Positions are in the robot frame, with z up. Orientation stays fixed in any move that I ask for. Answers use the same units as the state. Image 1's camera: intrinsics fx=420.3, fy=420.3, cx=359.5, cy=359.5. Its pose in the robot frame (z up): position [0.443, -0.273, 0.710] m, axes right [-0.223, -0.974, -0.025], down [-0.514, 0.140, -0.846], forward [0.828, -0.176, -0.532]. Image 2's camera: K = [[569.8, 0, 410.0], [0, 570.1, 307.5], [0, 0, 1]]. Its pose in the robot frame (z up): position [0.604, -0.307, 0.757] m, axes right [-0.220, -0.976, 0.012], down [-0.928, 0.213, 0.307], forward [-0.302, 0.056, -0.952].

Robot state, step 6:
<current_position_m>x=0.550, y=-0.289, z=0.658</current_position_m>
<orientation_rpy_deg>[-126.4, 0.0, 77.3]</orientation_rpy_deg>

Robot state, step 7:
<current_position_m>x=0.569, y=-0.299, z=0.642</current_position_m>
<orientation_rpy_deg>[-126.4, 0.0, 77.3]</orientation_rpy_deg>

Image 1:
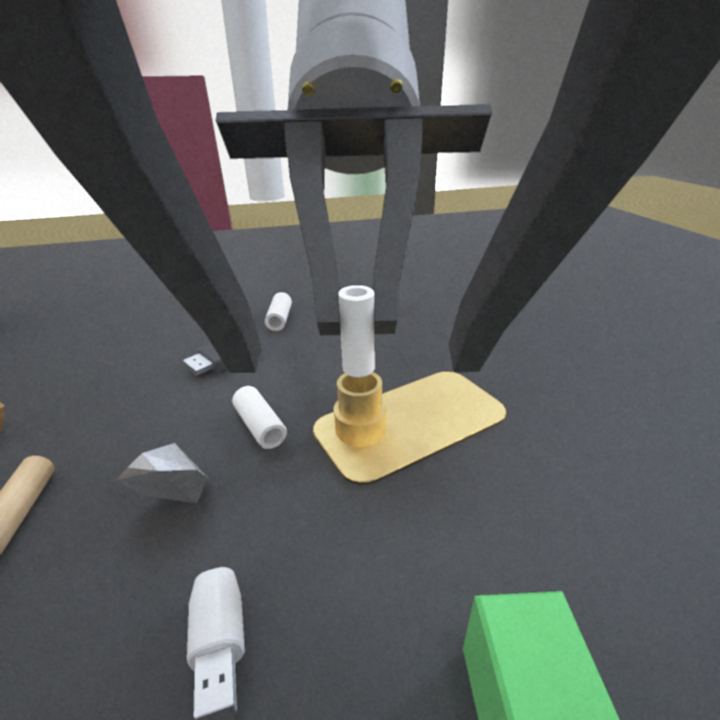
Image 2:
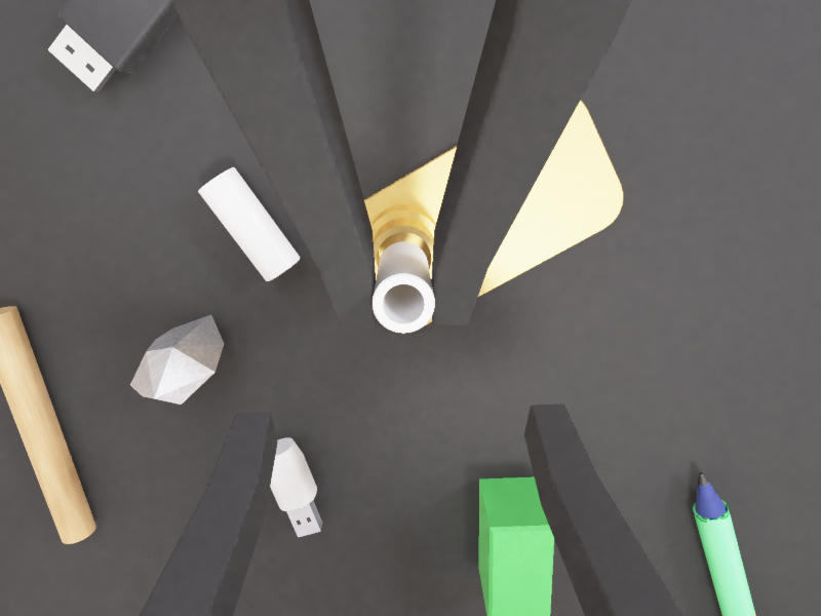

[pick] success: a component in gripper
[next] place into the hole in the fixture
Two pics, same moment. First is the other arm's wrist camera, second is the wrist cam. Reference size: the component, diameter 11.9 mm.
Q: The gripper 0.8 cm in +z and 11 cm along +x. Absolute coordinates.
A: x=0.679, y=-0.299, z=0.650
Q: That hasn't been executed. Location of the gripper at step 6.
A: x=0.550, y=-0.289, z=0.658
